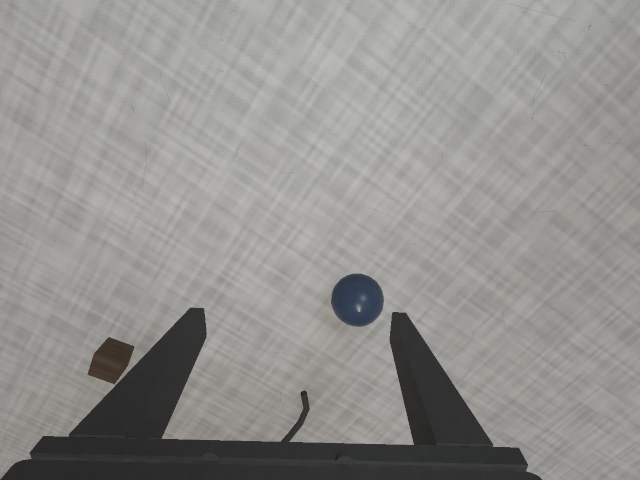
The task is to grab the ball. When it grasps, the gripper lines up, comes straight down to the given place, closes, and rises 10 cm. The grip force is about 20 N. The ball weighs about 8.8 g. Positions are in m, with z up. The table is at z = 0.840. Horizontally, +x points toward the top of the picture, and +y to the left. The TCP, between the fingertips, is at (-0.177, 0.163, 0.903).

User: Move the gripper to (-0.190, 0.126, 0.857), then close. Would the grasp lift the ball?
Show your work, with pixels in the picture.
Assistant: Open fingertips: (296, 296) and (441, 299)
Their height above the table: 0.017 m
Way in: clear.
The fingers overlap it by 0.013 m from their tips.
Width at the pads: 0.029 m
Once gripped, the pads press on it about 10° from head-on.
Weight: about 8.8 g
Center of mass: (357, 299), 0.003 m horizontally from the middle of where it's gripped
The pads can hold that.
Answer: Yes

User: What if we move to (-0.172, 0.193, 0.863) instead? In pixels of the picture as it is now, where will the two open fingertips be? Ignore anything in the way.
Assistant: (170, 272) and (323, 275)

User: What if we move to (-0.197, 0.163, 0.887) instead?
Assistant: (219, 336) and (382, 340)

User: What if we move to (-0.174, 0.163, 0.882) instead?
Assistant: (217, 293) and (384, 297)
